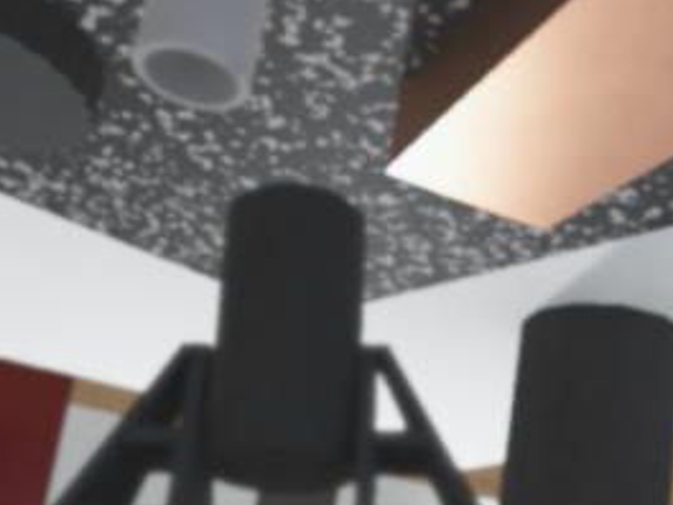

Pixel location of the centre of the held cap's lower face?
(296,223)
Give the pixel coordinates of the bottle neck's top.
(191,78)
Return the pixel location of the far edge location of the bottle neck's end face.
(190,107)
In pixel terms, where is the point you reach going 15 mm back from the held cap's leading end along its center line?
(289,344)
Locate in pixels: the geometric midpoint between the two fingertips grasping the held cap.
(288,353)
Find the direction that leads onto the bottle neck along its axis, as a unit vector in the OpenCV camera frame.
[0.15, -0.97, 0.19]
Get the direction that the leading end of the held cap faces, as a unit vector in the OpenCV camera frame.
[0.02, -0.94, 0.34]
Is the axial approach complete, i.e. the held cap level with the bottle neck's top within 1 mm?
No
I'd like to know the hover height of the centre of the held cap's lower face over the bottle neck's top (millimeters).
7
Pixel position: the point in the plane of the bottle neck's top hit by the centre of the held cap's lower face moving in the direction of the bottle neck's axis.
(307,163)
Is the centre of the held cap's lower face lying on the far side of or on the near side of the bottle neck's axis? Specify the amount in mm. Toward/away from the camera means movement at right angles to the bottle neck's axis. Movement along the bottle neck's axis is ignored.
11 mm to the far side
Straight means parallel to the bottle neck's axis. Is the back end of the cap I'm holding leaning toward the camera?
Yes.
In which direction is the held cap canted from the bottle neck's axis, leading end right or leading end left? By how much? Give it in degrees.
5 degrees left
